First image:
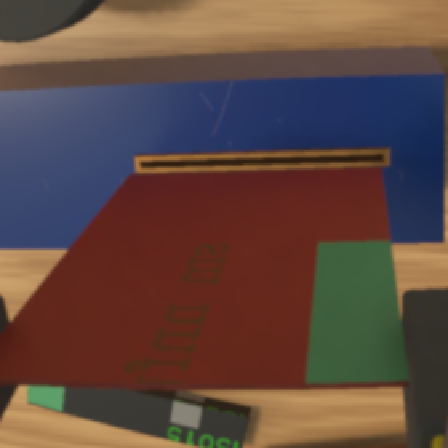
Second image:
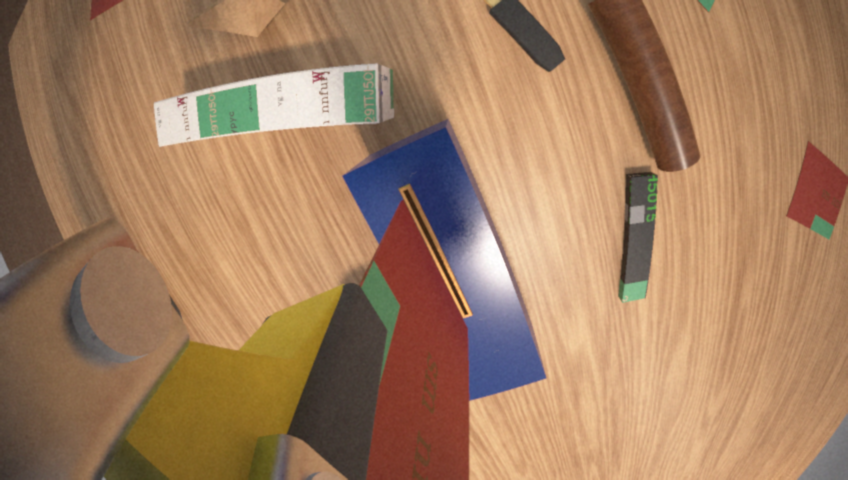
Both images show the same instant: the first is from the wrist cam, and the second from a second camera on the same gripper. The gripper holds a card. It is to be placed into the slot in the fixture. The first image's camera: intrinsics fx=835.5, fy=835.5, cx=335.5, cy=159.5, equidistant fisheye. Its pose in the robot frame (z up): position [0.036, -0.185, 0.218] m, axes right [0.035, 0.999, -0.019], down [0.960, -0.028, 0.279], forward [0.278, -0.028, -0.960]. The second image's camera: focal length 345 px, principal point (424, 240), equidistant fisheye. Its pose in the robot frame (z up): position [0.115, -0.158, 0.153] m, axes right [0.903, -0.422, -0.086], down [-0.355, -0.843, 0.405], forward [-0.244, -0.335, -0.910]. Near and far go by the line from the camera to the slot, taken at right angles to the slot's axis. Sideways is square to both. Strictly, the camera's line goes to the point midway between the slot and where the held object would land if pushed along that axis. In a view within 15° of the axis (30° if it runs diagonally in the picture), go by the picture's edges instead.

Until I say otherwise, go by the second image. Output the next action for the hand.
It's lined up and straight, so guide it straight in.
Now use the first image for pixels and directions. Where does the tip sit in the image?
(253, 172)
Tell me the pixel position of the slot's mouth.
(259, 161)
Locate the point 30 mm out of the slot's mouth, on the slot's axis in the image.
(242, 206)
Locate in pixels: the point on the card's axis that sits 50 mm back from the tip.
(219, 266)
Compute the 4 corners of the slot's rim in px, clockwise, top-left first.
(141, 160), (382, 153), (382, 162), (142, 168)
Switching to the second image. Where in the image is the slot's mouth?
(438, 257)
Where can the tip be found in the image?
(437, 270)
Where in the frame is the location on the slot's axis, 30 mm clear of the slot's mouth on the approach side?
(433, 305)
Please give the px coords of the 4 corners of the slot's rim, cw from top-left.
(403, 192), (408, 190), (468, 313), (464, 314)
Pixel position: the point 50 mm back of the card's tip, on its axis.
(424, 379)
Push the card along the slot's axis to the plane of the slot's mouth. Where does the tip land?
(438, 258)
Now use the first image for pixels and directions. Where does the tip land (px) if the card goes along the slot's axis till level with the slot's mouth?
(258, 160)
